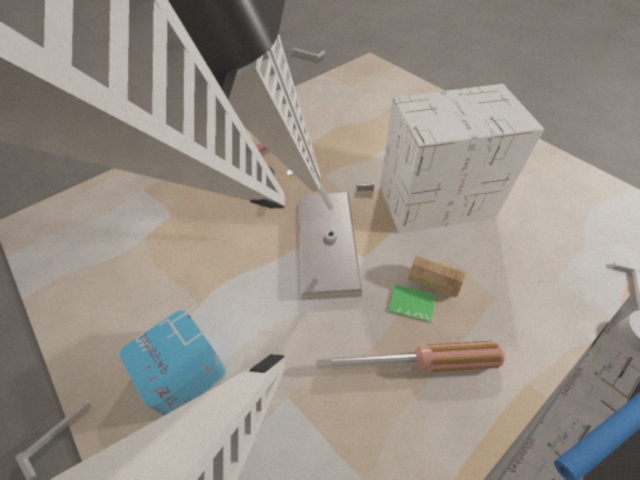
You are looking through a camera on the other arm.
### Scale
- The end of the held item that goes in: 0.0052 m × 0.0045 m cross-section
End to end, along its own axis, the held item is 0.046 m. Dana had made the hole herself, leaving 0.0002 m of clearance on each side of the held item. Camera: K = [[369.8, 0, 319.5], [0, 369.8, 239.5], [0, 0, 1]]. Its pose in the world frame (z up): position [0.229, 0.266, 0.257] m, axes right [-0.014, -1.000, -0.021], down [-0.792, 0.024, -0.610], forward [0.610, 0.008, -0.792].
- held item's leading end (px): (331, 208)
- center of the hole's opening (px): (330, 233)
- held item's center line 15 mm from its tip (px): (323, 195)
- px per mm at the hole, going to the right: 1.2
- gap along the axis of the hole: 31.9 mm
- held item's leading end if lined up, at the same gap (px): (330, 208)
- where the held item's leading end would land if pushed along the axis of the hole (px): (330, 233)
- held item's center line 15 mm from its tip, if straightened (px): (331, 194)
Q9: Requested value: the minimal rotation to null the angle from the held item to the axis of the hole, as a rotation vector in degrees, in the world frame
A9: [21, 0, 0]
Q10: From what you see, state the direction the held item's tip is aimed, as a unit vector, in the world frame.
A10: [-0.01, -0.35, -0.94]
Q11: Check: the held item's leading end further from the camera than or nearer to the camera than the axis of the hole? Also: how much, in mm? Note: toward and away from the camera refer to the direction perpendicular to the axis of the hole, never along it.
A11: further, 0.1 mm
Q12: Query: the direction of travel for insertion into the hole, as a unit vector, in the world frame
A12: [0.00, 0.00, -1.00]
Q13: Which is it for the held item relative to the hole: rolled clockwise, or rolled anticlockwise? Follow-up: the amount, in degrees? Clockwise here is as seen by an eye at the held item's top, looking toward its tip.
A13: Unclear from this view: somewhere between 36 degrees clockwise and 12 degrees anticlockwise. A closer look or another angle would help.
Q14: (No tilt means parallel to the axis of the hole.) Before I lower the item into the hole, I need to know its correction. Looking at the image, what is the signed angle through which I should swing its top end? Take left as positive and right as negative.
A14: -21°
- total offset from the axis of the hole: 0.2 mm
